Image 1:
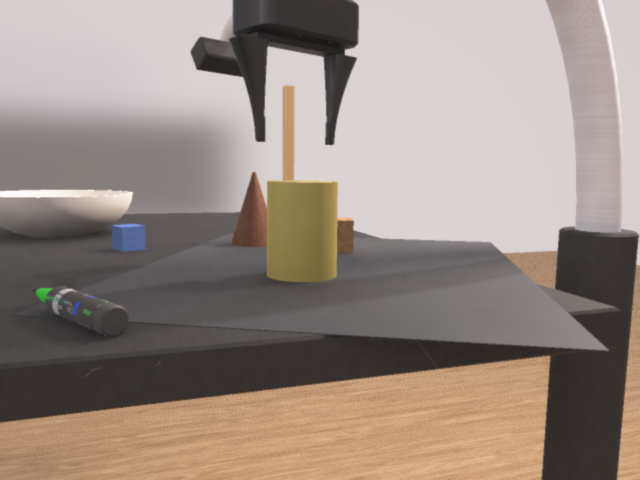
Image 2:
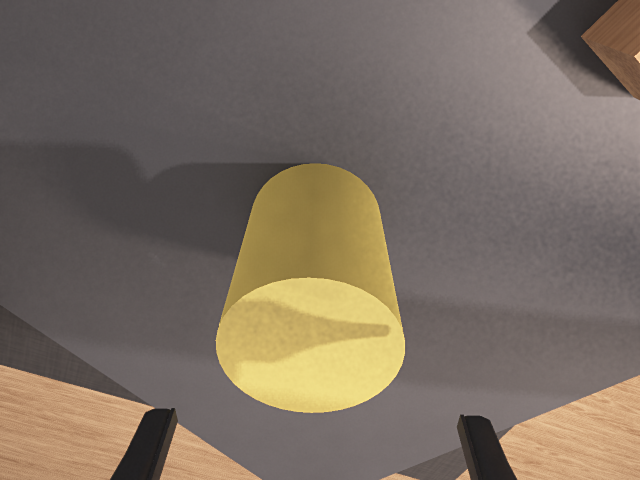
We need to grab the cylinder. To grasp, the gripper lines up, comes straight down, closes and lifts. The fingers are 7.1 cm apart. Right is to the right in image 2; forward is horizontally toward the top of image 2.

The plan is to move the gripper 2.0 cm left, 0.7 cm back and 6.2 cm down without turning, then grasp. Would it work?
No.

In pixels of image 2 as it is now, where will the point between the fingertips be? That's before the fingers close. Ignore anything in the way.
(267, 285)

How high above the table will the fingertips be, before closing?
5.3 cm

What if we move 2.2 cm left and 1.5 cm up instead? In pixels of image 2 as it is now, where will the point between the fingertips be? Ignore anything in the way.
(220, 471)
